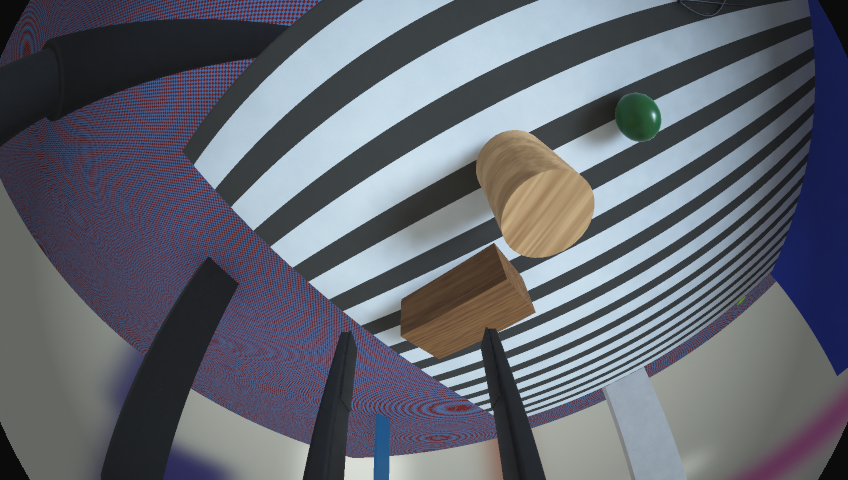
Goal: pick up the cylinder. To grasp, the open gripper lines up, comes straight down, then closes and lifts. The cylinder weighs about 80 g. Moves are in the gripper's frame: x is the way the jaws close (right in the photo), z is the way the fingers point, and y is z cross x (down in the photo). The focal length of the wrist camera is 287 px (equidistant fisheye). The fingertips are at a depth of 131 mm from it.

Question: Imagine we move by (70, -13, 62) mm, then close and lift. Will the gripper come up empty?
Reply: Yes.

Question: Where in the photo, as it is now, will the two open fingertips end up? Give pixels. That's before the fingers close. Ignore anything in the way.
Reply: (480, 238) and (568, 236)
